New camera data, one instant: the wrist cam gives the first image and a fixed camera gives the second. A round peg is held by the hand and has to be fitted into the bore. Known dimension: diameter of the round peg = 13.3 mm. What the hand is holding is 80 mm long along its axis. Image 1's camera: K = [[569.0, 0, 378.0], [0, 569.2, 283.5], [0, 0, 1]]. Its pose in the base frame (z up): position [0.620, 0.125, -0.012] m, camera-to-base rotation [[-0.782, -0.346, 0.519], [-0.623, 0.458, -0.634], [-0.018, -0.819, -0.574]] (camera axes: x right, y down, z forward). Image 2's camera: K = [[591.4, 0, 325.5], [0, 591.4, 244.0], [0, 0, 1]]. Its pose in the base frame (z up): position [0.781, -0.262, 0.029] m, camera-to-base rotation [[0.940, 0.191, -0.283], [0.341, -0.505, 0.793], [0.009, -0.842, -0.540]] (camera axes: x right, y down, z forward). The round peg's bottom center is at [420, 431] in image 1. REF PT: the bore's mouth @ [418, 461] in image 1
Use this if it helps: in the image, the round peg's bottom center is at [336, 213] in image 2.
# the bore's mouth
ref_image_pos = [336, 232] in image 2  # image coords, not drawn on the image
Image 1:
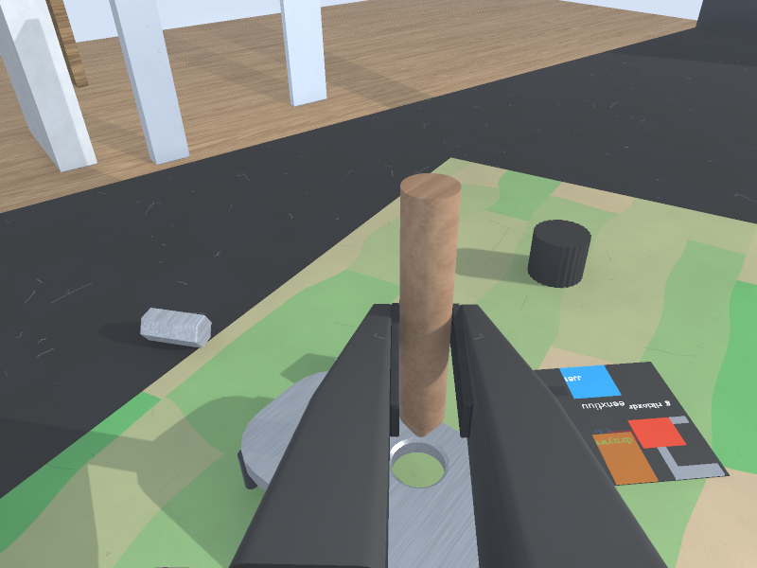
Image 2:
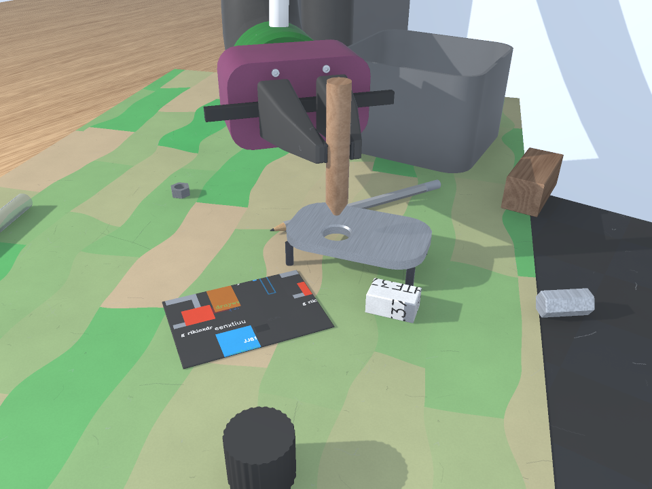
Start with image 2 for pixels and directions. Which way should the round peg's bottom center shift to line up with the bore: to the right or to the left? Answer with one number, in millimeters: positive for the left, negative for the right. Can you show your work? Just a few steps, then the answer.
Bottom at [336, 213], bore at [336, 232]
Gap along the axis ≈ 13.5 mm
Pushed straight in, it lands at [336, 232]
Its miss has a component of 0.5 px to the left
Scale that way ≈ 1.64 px/mm
Offset = 0.5 / 1.64 = 0.3 mm
Answer: -0.3
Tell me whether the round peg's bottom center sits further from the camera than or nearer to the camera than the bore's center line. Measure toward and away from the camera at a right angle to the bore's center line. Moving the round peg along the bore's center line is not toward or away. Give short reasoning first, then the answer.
Image 2: bottom at [336, 213], bore at [336, 232]
Image 1: bottom at [420, 431], bore at [418, 461]
Let g be the gap along the axis, d the offset away from image 2's camera, and s the offset to the right in image 2
s ≈ -0.3 mm
In image 2 it looks 11.1 mm out along the axis: 0.85 g + 0.52 d = 11.1
In image 1 it looks 8.8 mm out along the axis: 0.61 g - 0.76 d + 0.21 s = 8.8
Solving: g = 13.5 mm, d = -0.8 mm
Answer: nearer
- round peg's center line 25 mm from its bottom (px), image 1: [423, 370]
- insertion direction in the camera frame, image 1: [0.02, 0.82, 0.57]
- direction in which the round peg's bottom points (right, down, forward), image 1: [0.02, 0.82, 0.57]
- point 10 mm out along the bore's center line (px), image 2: [337, 218]
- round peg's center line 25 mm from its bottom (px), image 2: [337, 175]
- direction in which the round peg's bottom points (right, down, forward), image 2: [-0.01, 0.84, 0.54]
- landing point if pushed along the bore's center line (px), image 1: [419, 460]
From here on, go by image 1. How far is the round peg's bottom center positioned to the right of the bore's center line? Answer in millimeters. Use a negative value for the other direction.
0.5
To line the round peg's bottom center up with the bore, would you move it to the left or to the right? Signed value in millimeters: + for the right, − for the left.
-0.5
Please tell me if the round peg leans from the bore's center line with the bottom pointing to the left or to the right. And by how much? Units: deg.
0°
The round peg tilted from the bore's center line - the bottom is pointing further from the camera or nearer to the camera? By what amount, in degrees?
0°
